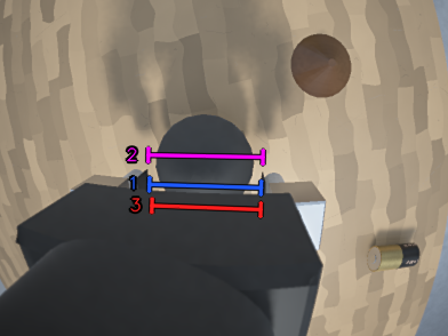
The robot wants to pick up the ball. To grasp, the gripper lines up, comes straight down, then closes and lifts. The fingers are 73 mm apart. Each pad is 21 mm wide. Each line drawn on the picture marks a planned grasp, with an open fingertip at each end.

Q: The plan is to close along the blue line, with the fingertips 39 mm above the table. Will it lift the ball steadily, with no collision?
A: Yes
